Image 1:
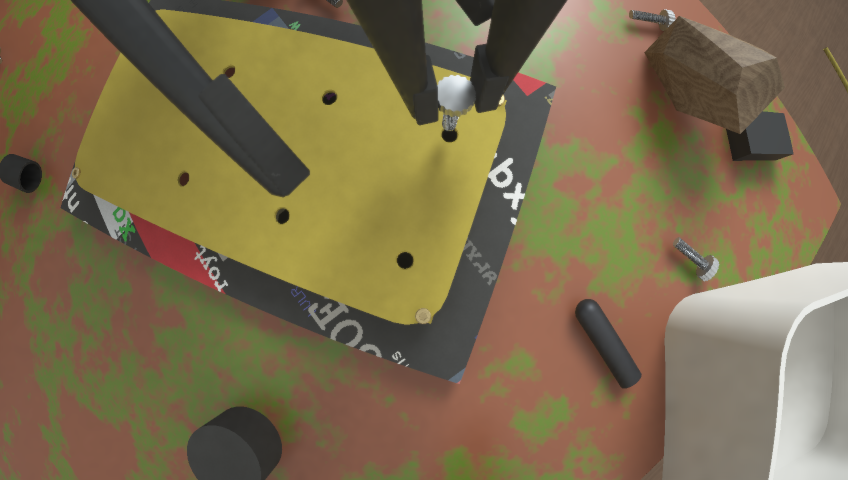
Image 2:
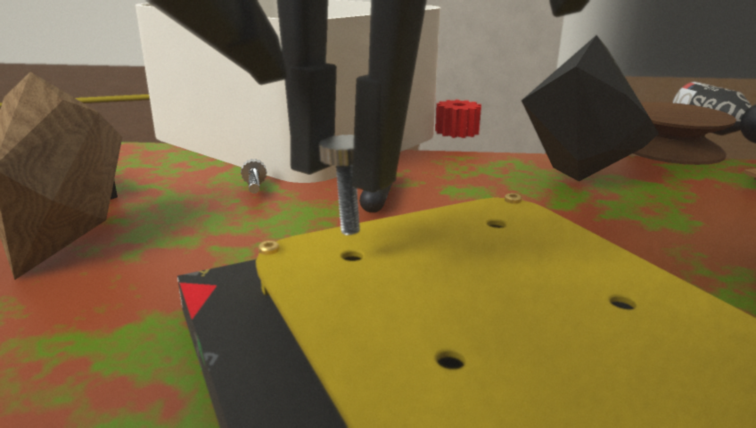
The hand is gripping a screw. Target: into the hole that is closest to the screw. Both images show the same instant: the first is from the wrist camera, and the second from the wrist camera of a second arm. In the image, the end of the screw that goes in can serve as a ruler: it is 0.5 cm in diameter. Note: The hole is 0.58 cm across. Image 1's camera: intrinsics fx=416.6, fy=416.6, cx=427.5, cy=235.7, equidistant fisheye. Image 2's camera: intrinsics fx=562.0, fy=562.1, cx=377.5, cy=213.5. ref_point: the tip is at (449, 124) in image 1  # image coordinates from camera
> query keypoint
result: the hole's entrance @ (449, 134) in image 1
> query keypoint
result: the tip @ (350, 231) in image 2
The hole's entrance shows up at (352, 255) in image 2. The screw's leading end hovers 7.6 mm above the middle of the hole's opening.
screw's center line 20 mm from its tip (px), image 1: (454, 98)
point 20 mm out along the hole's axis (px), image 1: (452, 114)
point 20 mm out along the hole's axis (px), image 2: (351, 184)
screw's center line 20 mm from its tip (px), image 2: (345, 157)
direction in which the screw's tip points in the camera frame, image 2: [0.05, 0.91, 0.42]
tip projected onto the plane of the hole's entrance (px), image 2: (350, 257)
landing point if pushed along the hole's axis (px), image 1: (448, 131)

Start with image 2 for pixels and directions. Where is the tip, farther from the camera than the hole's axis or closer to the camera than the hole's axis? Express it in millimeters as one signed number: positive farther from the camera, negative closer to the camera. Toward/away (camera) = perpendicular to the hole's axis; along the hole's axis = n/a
-1
